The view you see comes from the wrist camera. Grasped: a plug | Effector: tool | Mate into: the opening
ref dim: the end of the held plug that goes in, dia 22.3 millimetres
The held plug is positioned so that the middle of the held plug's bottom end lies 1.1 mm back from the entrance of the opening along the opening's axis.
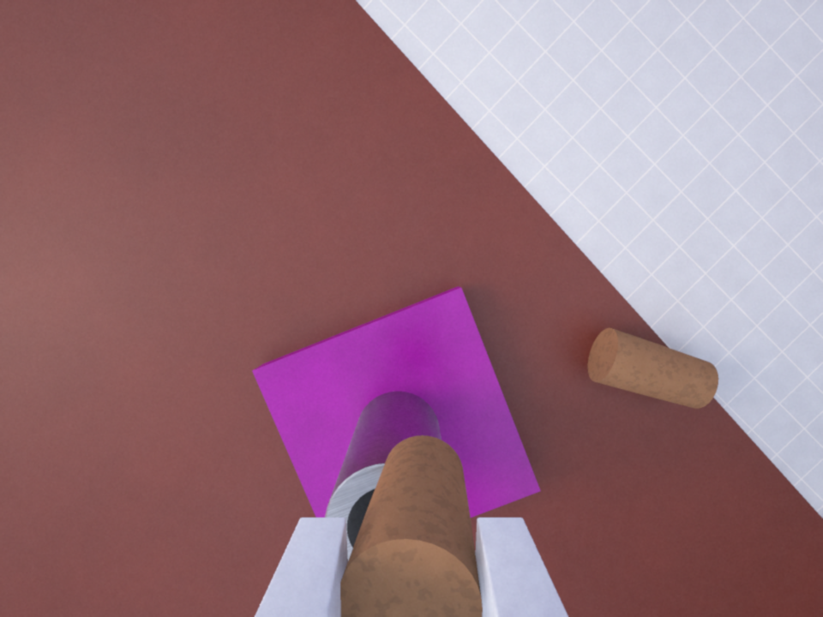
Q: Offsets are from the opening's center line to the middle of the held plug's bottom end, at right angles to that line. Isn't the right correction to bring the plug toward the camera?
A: No
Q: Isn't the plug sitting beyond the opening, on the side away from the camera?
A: No
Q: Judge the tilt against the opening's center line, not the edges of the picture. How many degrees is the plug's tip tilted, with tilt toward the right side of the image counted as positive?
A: 5°
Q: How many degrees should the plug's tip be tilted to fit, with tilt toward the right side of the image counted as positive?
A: -5°
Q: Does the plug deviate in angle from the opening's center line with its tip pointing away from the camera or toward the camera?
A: toward
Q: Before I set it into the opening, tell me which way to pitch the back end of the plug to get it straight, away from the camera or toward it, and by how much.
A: Toward the camera by 2°
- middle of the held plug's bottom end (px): (423, 473)
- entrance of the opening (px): (389, 527)
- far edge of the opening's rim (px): (389, 568)
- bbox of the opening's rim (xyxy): [346, 486, 433, 568]
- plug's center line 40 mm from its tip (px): (411, 588)
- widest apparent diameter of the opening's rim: 86 px
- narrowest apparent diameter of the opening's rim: 82 px
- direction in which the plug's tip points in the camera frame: [0.08, -0.13, 0.99]
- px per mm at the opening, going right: 3.8
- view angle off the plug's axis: 28°
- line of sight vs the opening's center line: 31°
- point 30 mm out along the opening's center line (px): (382, 615)
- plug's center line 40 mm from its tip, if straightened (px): (430, 580)
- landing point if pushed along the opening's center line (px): (423, 471)
